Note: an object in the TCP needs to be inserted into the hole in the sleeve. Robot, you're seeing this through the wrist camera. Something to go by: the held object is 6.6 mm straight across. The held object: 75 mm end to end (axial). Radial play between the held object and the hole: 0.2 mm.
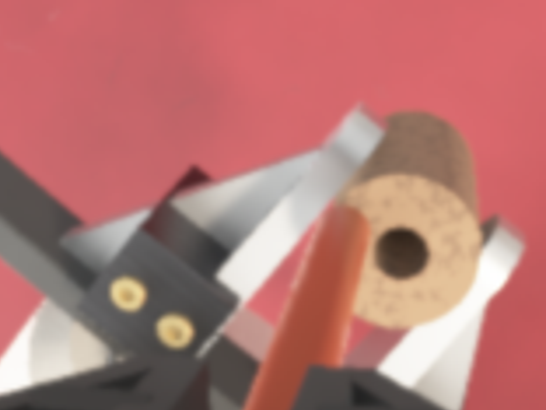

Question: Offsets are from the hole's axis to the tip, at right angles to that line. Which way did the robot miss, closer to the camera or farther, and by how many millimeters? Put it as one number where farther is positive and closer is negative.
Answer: -1.6 mm

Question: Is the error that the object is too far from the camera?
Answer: No

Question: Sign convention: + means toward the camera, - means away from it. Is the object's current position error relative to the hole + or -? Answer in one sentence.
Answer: The error is +.

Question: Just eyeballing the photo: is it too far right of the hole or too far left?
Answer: It's too far left.

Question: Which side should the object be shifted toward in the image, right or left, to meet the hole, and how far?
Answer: Right, 7.4 mm
